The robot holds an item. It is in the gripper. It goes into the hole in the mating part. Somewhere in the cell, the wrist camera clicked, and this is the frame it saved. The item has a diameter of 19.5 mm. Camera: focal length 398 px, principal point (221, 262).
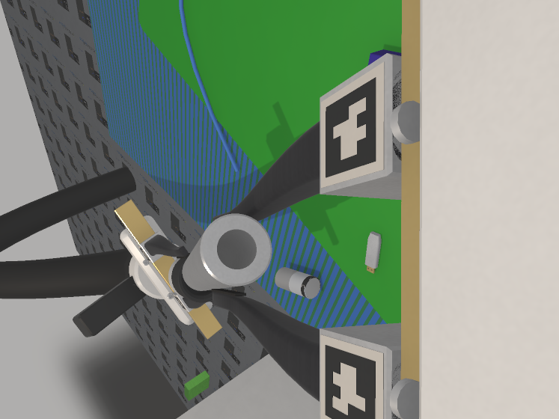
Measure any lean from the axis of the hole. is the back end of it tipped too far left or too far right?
left
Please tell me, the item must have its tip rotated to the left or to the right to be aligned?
To the left.
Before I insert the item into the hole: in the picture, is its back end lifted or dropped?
Lifted
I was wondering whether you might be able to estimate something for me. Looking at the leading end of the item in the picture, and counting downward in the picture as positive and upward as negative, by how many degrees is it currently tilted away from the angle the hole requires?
+5°
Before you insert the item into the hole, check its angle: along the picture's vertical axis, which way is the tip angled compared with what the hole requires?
Down
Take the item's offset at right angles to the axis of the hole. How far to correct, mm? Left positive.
-5 mm
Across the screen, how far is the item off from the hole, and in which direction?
5 mm to the left
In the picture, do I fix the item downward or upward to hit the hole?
Fix it downward in the picture.
